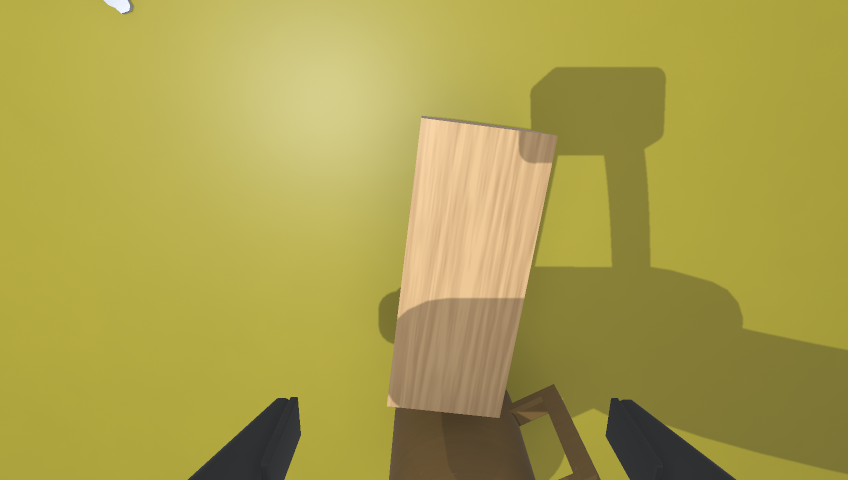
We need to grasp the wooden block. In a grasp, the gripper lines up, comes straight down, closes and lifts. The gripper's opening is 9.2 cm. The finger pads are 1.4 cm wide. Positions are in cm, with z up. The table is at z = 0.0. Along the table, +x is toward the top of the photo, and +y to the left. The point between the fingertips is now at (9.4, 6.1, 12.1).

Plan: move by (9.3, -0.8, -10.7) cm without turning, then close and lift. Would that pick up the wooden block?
No

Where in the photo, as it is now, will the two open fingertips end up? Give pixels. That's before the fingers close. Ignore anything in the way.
(362, 97) and (557, 99)
